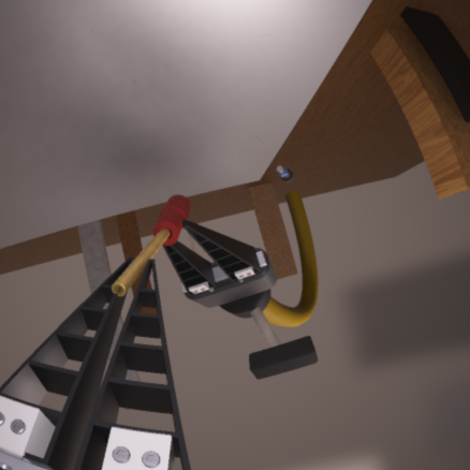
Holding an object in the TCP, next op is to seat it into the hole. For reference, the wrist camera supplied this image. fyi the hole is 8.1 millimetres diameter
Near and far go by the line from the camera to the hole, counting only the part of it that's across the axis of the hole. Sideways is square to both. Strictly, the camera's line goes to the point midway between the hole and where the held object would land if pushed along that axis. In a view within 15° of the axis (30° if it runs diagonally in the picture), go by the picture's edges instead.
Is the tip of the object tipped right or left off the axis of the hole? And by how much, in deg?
right, 6°
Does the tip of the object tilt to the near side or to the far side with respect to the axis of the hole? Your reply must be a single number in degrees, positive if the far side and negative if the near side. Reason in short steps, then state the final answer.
Tip at [164, 232]
50 mm back along its center line: [139, 264]
If it were straight, that would be at [146, 272]
The difference has a component of 3.6 px to the near side
At about 1.53 px/mm, that's 3.6 / 1.53 = 2.4 mm
Its tail end leans asin(2.4 / 50) = 3° that way, so its tip points to the far side
So: 3
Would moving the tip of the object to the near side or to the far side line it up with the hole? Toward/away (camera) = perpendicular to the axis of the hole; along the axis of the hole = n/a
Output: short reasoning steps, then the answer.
Tip at [164, 232], hole at [165, 233]
Gap along the axis ≈ 2.3 mm
Pushed straight in, it lands at [165, 231]
Its miss has a component of 1.9 px to the near side
Scale that way ≈ 1.29 px/mm
Offset = 1.9 / 1.29 = 1.5 mm
So: far side
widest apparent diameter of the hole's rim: 12 px
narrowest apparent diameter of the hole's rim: 10 px
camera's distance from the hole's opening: 20.2 cm
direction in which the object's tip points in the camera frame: [0.16, -0.34, 0.93]
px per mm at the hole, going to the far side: 1.3
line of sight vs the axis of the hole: 28°
